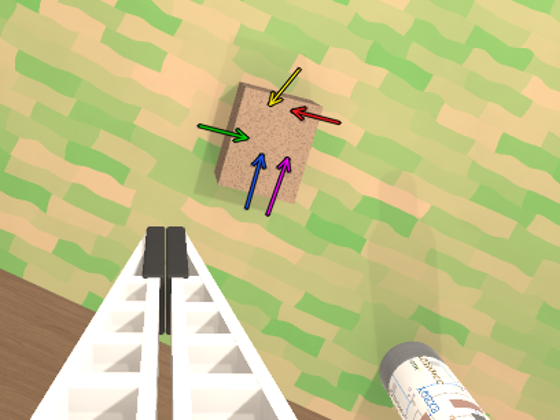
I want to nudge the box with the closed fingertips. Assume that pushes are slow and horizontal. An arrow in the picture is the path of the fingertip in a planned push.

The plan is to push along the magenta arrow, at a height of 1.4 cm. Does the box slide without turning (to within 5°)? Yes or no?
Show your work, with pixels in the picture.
The push goes from (267, 214) to (287, 158).
In the picture, it goes mostly up.
The center of mass is at (266, 141).
The push's line passes right of the center of mass.
Pushing up, right of the center of mass, turns it counterclockwise.
Answer: No
